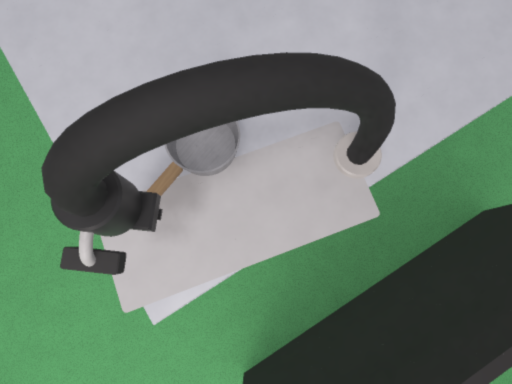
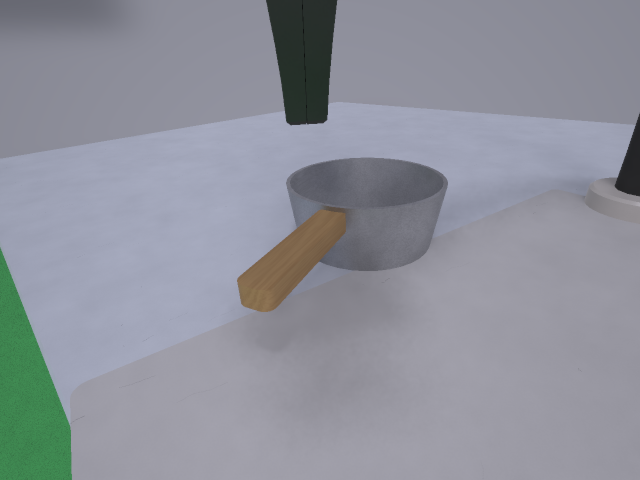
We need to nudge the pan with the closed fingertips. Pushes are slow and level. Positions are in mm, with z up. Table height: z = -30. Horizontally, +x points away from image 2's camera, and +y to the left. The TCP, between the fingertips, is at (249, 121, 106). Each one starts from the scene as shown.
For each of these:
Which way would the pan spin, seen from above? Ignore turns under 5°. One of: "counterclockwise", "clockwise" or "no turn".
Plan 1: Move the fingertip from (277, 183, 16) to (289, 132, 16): counterclockwise
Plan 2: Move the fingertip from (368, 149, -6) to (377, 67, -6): counterclockwise
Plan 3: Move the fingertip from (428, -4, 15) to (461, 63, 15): counterclockwise
